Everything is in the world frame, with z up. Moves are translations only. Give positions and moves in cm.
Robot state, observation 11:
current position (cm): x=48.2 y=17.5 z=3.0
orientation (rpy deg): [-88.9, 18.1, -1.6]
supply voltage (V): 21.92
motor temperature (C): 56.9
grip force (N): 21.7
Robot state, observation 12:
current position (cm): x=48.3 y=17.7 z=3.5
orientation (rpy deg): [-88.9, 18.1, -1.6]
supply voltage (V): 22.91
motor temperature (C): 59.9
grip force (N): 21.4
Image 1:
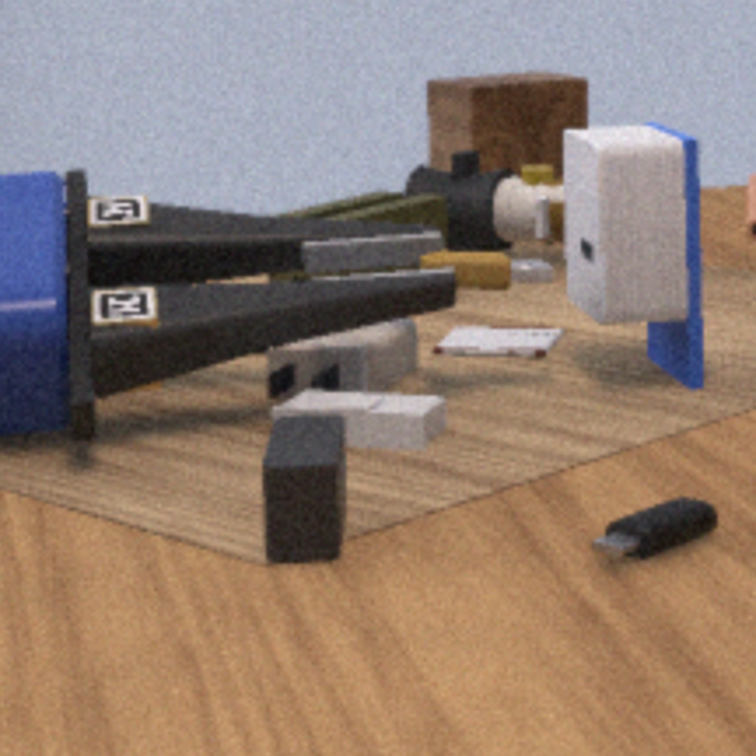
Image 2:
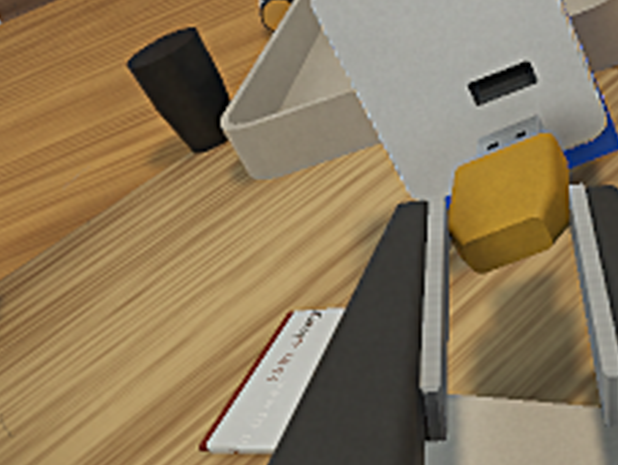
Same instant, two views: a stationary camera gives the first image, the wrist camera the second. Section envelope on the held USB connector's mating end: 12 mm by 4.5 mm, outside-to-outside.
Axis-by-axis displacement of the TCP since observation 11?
x=0.1 y=0.2 z=0.5
